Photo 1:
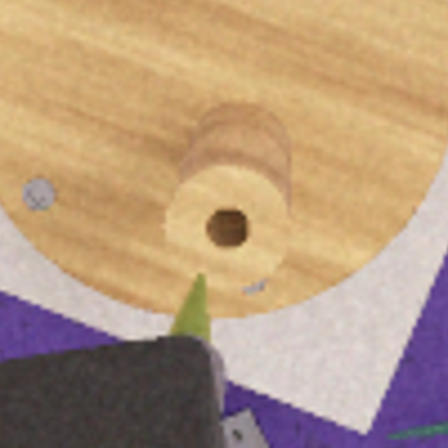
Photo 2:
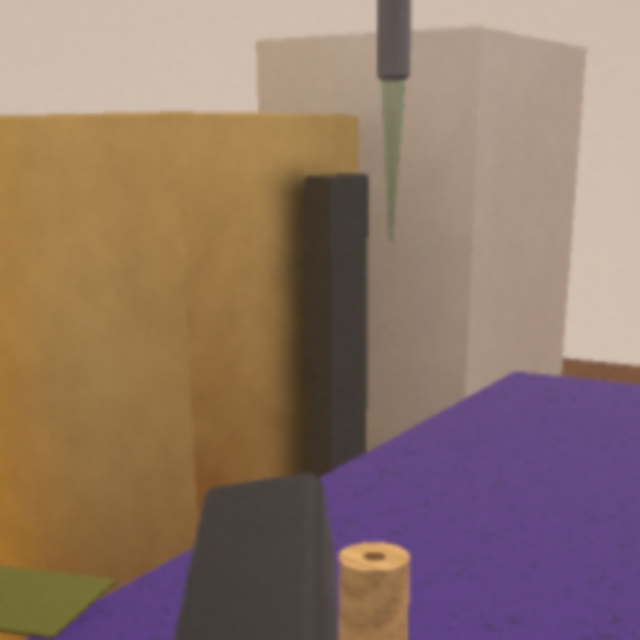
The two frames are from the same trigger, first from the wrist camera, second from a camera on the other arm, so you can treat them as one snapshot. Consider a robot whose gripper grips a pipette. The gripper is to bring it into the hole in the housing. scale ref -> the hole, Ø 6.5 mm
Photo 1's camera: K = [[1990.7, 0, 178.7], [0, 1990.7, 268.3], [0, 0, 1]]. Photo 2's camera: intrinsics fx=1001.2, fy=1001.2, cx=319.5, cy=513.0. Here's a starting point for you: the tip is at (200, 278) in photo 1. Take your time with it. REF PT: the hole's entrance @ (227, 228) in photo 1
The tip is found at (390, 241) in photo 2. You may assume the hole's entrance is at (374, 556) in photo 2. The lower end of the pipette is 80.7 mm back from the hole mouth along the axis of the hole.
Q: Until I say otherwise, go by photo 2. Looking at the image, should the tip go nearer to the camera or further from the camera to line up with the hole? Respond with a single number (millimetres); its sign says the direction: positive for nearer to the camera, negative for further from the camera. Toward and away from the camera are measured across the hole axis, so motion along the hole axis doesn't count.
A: 11.0
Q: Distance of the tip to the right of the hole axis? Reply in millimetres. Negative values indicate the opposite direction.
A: 3.2
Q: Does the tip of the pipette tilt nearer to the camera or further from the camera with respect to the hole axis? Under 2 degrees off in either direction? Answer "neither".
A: neither
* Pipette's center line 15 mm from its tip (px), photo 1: (194, 313)
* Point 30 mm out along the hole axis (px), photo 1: (220, 274)
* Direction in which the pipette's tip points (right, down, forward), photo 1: [0.06, -0.23, 0.97]
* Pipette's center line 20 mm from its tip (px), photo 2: (392, 156)
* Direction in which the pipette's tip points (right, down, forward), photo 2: [0.01, 0.93, 0.36]
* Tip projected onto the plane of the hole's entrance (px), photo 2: (386, 540)
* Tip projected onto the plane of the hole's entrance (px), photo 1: (225, 152)
